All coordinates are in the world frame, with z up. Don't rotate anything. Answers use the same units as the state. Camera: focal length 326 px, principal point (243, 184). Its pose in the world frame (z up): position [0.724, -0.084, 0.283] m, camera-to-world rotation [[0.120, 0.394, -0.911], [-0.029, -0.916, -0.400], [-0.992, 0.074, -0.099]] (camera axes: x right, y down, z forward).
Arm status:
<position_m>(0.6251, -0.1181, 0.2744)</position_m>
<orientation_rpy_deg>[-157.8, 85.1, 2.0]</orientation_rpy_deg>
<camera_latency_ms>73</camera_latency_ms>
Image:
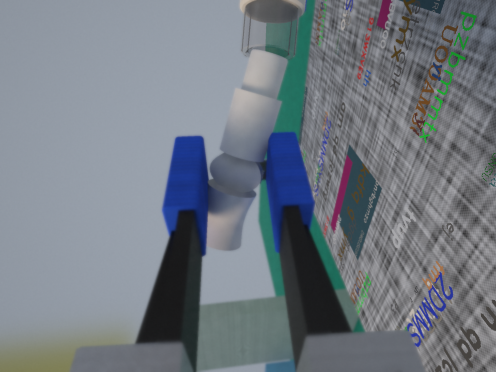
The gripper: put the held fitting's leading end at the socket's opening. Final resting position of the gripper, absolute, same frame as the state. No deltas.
(0.6201, -0.1181, 0.2741)
